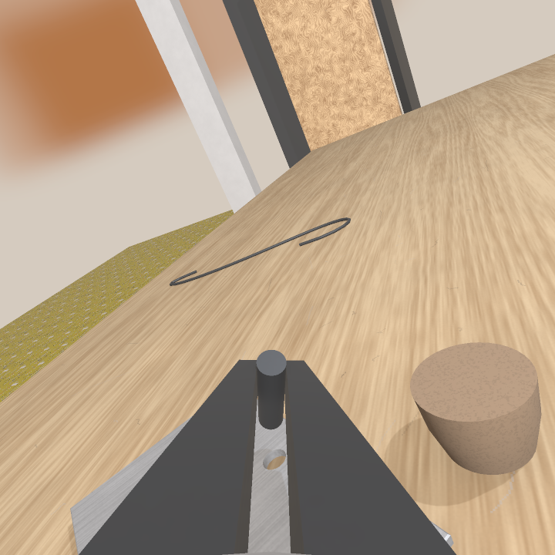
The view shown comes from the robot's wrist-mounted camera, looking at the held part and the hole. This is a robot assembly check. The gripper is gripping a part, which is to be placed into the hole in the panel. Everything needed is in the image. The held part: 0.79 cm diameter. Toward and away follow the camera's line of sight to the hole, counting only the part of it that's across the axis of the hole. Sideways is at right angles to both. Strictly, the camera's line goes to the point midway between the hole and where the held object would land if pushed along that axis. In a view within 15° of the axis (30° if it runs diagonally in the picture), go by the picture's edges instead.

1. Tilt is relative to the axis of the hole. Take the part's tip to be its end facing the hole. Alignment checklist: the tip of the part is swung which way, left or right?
left
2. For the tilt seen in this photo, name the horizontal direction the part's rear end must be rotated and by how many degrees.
Left, 11°
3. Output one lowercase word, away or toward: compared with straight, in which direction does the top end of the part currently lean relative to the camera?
toward
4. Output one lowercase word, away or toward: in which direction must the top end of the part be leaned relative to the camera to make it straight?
away
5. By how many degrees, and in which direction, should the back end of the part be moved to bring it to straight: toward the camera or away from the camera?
33°, away from the camera
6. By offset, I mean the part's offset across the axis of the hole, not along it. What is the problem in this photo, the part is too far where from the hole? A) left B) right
B
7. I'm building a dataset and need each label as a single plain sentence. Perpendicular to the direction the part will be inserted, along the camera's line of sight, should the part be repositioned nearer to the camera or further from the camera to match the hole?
It should be repositioned nearer to the camera.
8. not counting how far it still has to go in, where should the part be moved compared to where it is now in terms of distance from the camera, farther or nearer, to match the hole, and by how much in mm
nearer, 1.1 mm
